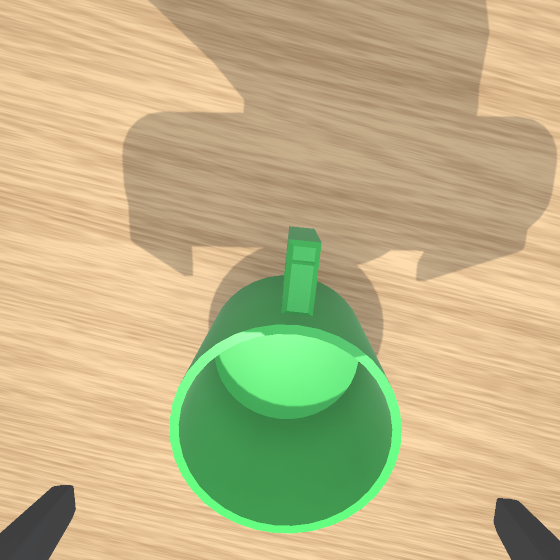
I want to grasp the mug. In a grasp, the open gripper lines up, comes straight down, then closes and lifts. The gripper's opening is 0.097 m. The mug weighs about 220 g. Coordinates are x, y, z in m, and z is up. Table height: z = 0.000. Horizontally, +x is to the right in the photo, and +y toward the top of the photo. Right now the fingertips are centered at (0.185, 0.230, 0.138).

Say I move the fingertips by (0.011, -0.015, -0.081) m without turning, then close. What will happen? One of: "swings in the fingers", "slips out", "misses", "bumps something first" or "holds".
bumps something first

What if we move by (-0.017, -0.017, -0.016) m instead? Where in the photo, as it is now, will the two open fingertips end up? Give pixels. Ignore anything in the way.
(49, 508) and (399, 519)

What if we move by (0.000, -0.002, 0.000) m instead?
(75, 504) and (494, 517)

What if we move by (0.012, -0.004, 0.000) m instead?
(127, 512) and (546, 525)

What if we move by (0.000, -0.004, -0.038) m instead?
(133, 423) and (438, 431)

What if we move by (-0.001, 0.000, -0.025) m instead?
(113, 437) and (452, 446)

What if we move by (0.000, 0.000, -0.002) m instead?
(79, 490) and (490, 503)

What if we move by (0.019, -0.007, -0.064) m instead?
(208, 395) and (466, 402)
